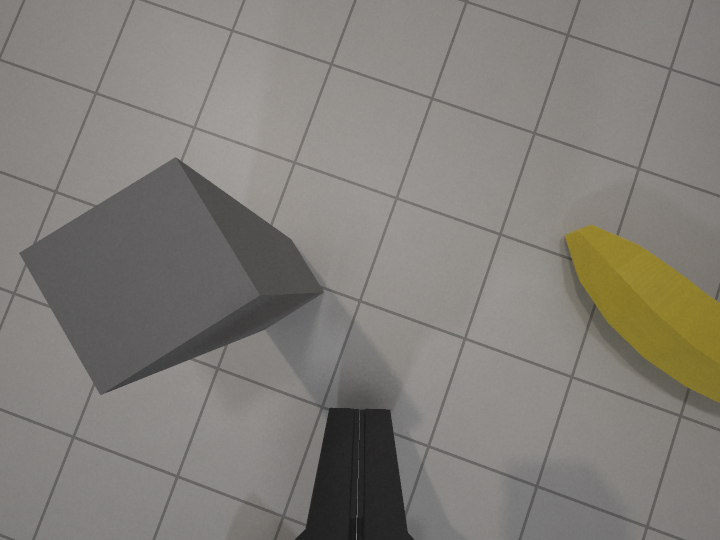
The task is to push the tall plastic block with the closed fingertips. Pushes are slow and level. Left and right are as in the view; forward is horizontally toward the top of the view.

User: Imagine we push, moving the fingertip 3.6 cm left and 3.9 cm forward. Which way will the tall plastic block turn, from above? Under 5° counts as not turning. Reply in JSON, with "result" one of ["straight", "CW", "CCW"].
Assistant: {"result": "CW"}

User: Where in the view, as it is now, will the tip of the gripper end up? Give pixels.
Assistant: [259, 316]
